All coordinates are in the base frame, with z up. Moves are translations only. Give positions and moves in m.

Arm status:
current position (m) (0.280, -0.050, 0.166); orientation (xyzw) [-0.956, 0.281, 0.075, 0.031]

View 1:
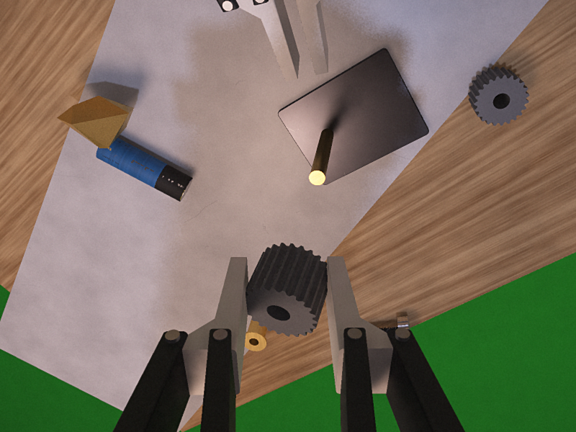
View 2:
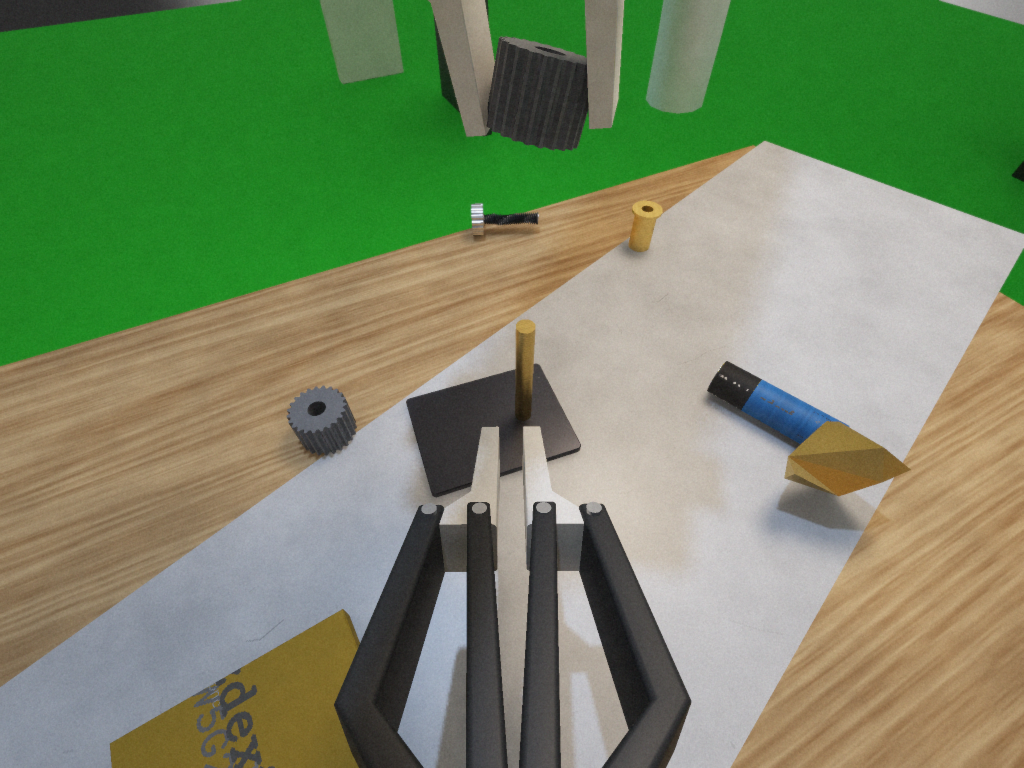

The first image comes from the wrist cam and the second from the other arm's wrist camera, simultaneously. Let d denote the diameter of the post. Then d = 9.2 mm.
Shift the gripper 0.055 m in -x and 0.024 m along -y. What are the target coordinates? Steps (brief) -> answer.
Now at (0.280, -0.050, 0.166)
Move by (-0.055, -0.024, 0.000)
x: 0.280 - 0.055 = 0.225
y: -0.050 - 0.024 = -0.074
z: 0.166 + 0.000 = 0.166
So: (0.225, -0.074, 0.166)

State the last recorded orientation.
[-0.956, 0.281, 0.075, 0.031]
